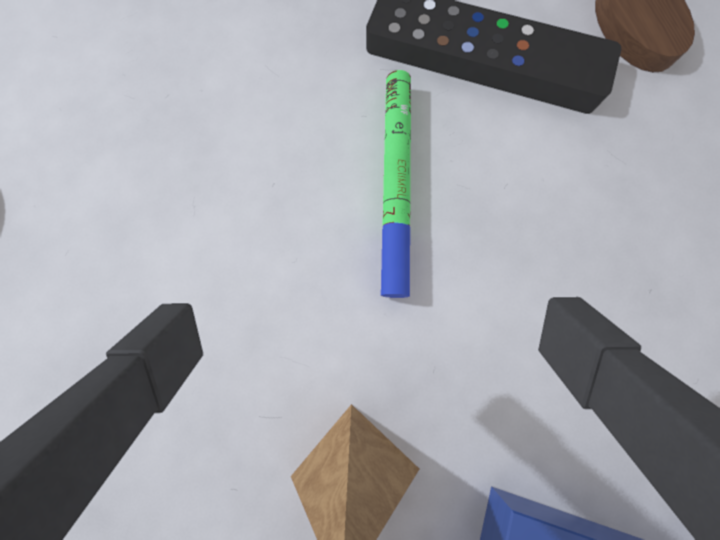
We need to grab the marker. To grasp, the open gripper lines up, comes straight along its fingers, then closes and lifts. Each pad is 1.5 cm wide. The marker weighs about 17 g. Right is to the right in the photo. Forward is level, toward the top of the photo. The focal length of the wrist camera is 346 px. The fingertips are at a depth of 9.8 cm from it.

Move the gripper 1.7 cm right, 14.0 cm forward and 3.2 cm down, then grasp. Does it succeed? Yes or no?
No

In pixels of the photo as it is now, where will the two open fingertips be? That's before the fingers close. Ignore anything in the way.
(300, 27) and (511, 20)
